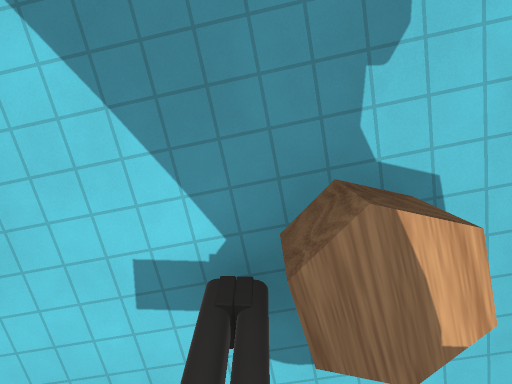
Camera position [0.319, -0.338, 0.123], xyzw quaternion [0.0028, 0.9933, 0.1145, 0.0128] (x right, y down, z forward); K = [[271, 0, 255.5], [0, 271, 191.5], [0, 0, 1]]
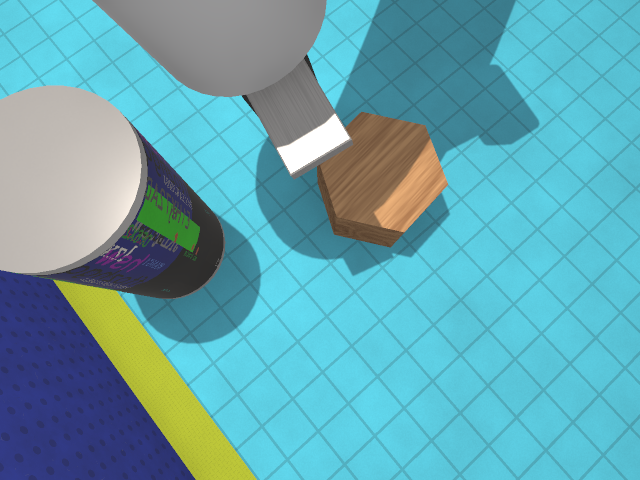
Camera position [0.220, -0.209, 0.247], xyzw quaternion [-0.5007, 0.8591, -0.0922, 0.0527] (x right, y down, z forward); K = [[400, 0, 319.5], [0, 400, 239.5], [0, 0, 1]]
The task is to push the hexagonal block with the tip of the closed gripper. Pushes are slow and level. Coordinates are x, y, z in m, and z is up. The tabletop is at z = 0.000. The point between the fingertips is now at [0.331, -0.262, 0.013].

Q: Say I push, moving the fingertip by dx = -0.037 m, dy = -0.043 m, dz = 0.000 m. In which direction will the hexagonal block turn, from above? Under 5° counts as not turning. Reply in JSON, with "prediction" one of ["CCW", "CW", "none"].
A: {"prediction": "CW"}

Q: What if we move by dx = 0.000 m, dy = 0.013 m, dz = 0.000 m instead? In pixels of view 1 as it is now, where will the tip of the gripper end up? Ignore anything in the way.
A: [237, 322]
